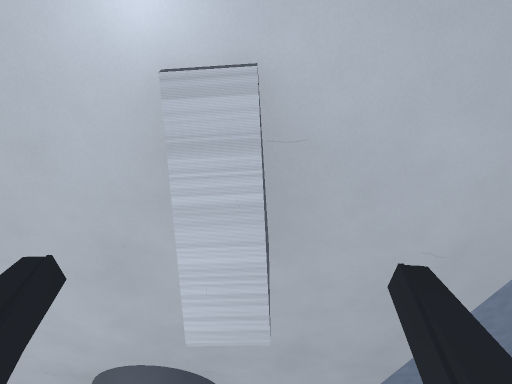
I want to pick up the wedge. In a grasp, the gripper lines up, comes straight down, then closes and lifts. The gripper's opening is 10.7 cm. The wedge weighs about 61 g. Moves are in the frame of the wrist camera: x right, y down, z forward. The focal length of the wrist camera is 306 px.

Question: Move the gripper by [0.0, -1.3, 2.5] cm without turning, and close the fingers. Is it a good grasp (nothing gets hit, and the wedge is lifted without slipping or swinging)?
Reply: Yes

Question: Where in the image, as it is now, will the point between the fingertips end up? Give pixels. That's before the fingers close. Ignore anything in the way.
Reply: [231, 222]
